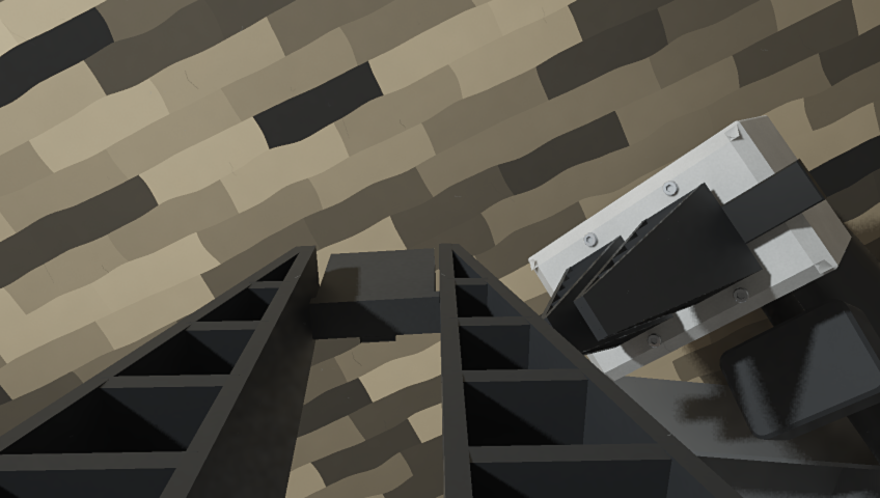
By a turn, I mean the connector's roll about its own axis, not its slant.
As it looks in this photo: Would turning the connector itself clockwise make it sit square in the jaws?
yes
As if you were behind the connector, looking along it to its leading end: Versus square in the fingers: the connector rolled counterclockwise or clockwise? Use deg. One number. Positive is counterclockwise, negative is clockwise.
2
